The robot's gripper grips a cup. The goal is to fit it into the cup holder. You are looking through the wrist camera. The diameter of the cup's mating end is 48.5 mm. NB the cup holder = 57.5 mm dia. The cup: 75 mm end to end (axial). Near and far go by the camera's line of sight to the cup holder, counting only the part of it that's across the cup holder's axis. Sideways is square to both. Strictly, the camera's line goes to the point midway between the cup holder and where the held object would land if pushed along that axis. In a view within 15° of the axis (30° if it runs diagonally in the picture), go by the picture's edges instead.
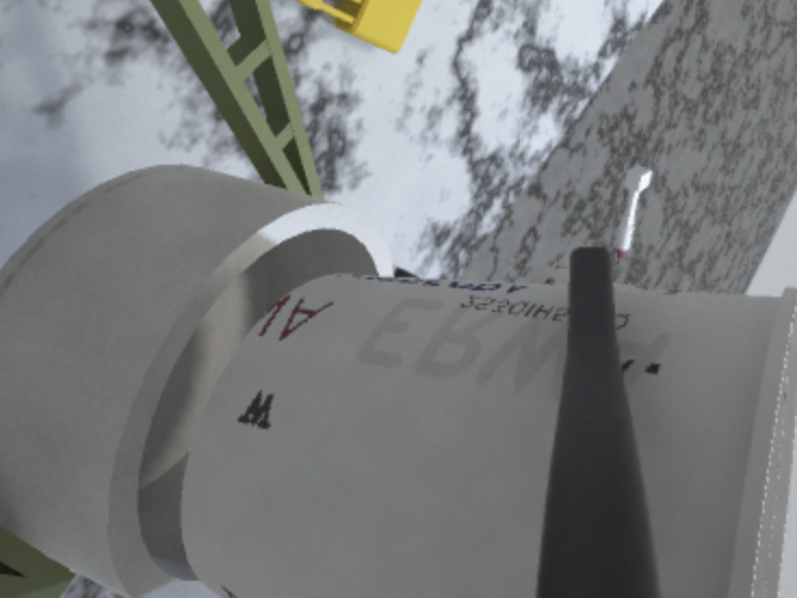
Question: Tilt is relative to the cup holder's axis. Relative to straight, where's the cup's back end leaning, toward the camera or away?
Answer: It's leaning toward the camera.
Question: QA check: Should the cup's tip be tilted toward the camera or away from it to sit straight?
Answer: The tip should be tilted 3° toward the camera.
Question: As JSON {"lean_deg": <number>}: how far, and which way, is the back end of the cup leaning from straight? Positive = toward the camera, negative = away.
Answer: {"lean_deg": 3}
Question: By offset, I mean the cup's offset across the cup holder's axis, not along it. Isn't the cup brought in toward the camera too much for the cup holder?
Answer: Yes
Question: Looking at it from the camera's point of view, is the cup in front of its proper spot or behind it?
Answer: front
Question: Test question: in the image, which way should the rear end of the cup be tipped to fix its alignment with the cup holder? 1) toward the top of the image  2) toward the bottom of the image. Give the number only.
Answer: 2
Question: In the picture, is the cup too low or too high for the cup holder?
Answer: It's too low in the picture.
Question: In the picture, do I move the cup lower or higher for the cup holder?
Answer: Move it higher in the picture.
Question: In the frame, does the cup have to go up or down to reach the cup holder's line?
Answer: It has to go up in the frame.
